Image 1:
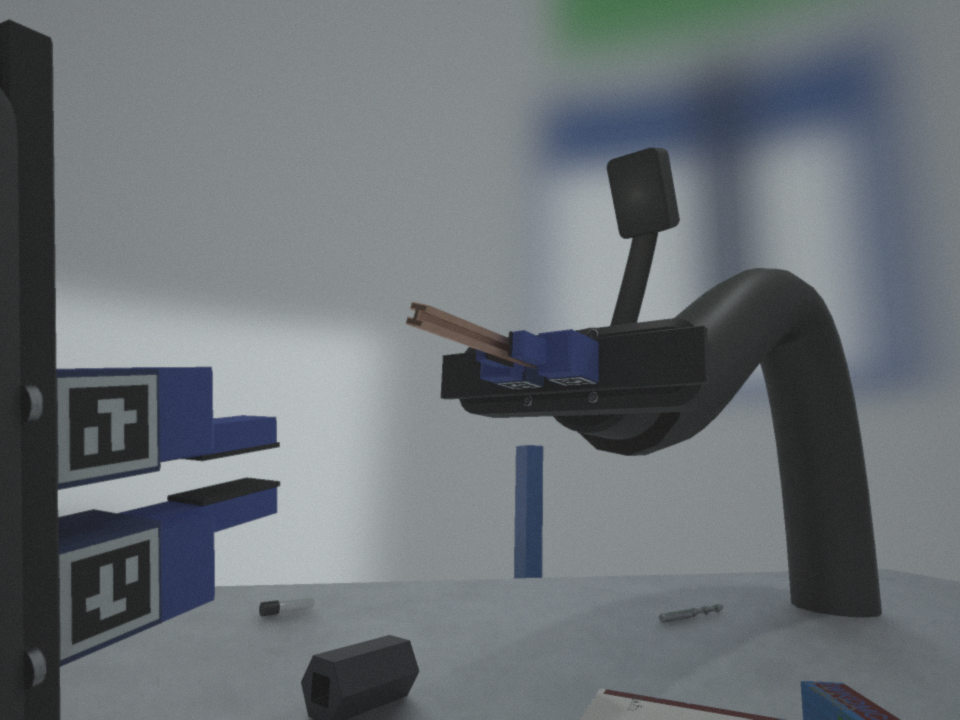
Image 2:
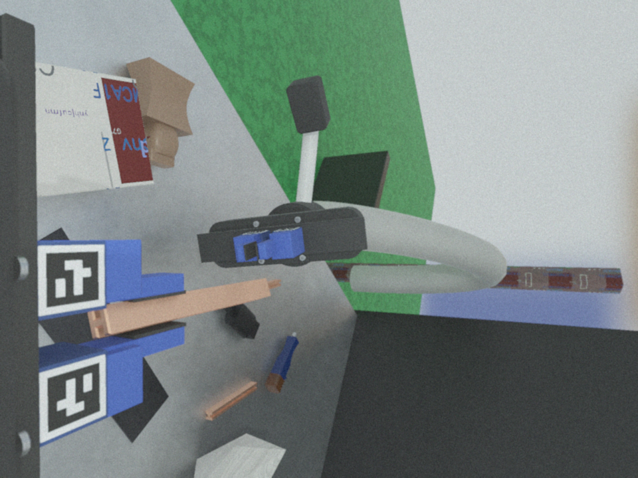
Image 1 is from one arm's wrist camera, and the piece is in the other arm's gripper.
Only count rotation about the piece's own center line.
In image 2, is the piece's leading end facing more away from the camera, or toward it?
Away
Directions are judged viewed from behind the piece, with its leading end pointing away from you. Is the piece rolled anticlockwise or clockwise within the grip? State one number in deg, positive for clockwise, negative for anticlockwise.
-17.3
